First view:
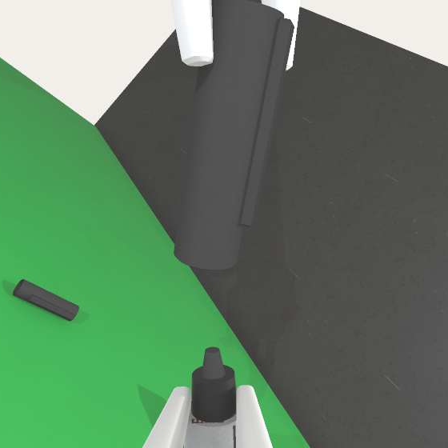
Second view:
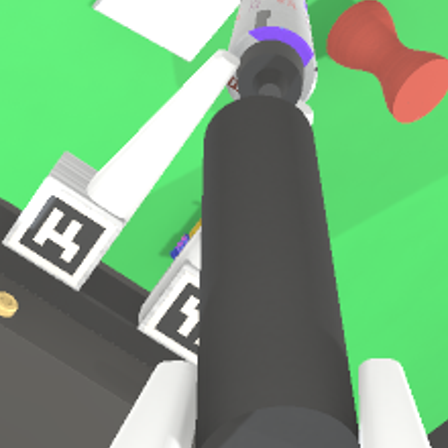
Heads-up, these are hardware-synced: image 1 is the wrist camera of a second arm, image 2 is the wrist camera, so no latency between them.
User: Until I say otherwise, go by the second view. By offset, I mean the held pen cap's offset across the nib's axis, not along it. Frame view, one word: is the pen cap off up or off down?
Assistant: down
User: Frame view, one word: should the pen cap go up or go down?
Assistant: up
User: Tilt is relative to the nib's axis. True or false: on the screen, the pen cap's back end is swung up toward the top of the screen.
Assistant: False
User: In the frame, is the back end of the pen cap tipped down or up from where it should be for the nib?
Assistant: down
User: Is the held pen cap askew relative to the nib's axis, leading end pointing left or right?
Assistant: Left
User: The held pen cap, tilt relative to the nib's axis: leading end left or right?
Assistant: Left
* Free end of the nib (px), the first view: (212, 349)
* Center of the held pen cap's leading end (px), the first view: (205, 256)
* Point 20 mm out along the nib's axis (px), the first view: (209, 277)
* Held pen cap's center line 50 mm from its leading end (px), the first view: (240, 45)
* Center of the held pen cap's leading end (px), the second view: (259, 141)
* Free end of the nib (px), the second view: (269, 94)
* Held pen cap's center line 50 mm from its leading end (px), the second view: (275, 411)
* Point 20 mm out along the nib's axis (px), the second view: (268, 125)
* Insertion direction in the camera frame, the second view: [-0.03, -0.15, 0.99]
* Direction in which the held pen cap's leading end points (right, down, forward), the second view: [-0.08, -0.43, 0.90]
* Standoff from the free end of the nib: 26 mm
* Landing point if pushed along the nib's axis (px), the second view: (262, 99)
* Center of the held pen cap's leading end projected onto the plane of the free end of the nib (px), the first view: (209, 352)
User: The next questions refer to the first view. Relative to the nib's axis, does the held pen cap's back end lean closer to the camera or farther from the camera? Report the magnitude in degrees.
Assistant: Closer, 13 deg
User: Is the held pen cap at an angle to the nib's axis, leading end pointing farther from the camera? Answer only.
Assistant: Yes
